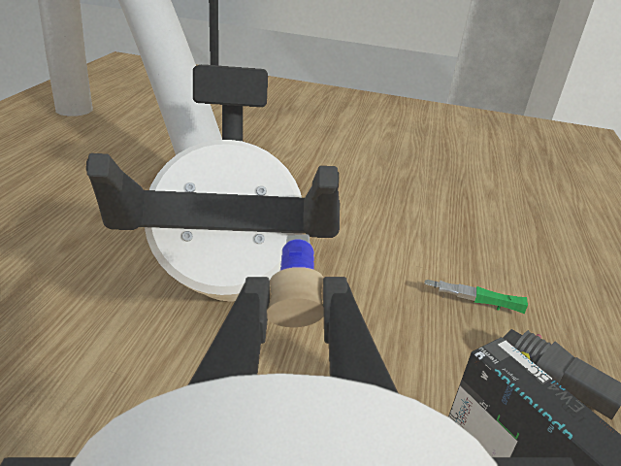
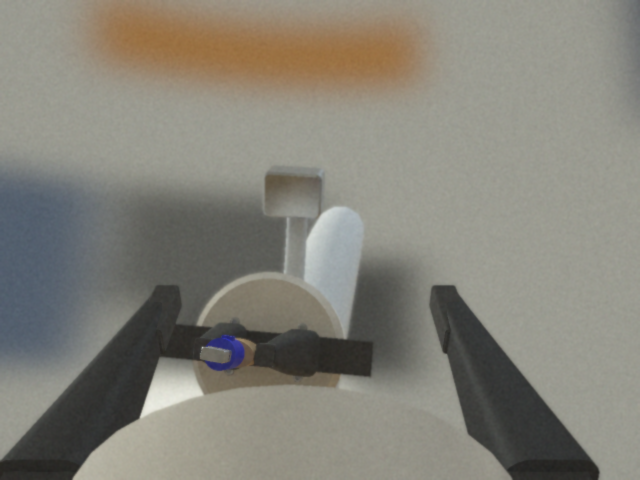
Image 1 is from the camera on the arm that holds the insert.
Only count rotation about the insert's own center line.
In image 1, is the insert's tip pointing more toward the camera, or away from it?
Away

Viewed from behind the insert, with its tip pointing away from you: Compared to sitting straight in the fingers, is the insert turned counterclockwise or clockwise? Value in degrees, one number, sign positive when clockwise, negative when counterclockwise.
-5

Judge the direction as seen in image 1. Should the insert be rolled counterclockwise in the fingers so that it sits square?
No
